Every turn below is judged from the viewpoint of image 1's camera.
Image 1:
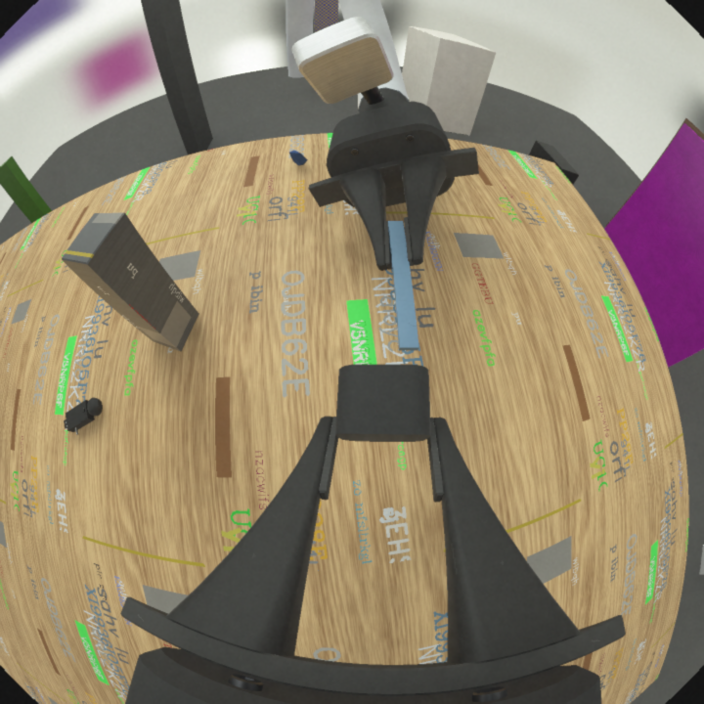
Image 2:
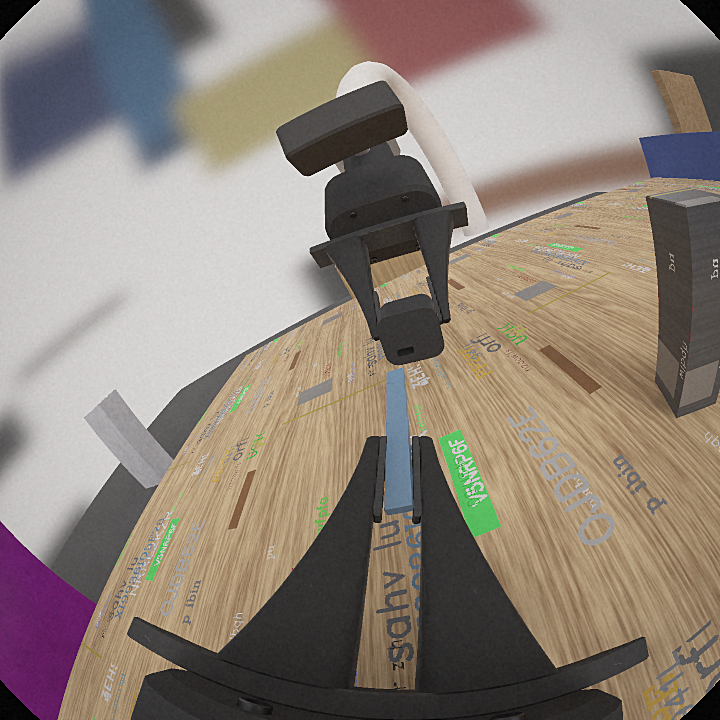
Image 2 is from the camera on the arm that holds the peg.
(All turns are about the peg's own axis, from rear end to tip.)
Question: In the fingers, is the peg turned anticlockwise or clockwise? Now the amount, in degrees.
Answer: Clockwise, 19°
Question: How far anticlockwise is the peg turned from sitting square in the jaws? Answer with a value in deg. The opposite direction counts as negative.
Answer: -19
